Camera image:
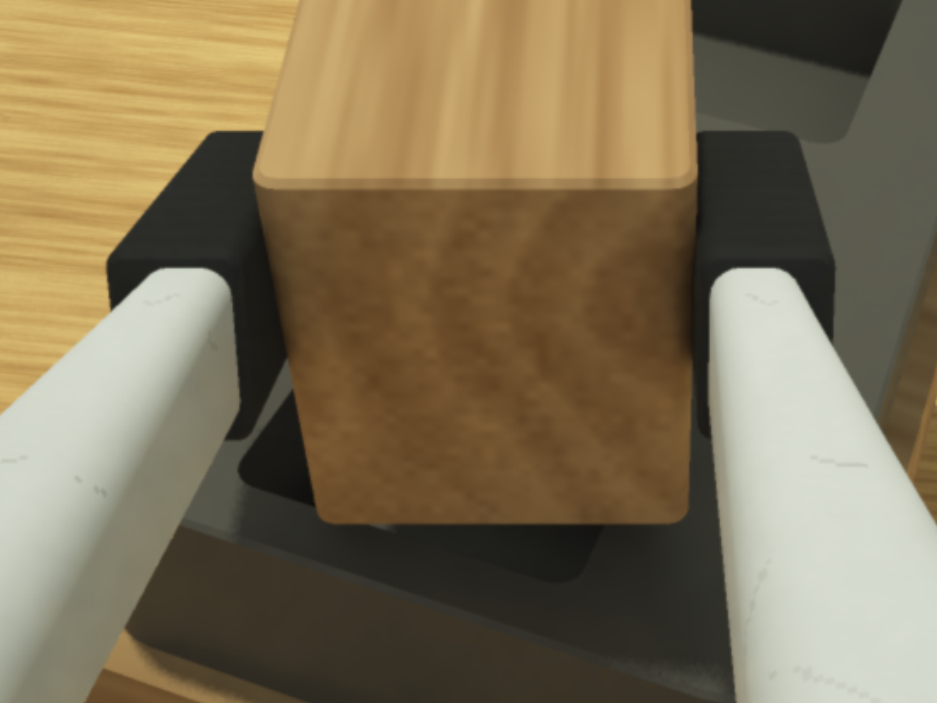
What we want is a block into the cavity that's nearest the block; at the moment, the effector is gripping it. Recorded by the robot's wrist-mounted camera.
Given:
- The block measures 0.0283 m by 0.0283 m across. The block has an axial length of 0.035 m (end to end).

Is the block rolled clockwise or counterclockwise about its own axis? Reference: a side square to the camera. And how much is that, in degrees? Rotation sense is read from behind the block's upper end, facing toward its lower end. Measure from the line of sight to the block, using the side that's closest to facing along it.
Clockwise, 6 degrees
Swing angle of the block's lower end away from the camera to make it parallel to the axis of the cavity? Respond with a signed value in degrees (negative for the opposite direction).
-3
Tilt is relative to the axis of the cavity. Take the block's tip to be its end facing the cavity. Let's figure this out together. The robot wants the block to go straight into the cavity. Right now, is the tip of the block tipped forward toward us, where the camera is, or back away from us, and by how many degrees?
Back away from us, 3 degrees.
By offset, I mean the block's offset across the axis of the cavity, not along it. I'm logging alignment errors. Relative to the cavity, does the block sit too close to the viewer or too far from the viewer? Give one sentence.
It sits too close to the viewer.
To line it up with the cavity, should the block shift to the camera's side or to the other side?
the other side
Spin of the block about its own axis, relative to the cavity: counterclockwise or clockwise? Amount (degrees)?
Counterclockwise, 19 degrees
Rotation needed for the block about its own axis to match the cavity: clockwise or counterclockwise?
Clockwise
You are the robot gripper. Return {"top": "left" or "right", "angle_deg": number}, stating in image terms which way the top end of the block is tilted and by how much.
{"top": "left", "angle_deg": 5}
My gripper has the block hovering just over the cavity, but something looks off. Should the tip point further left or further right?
Further left.
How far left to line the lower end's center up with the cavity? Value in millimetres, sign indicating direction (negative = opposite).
+3.4
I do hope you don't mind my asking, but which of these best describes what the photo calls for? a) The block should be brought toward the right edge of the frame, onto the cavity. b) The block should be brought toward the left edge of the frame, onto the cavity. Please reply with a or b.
b
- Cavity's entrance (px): (470,408)
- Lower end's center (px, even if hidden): (512,388)
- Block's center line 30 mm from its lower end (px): (492,100)
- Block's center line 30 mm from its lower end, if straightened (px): (527,87)
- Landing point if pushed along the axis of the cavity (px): (510,434)
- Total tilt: 6 degrees
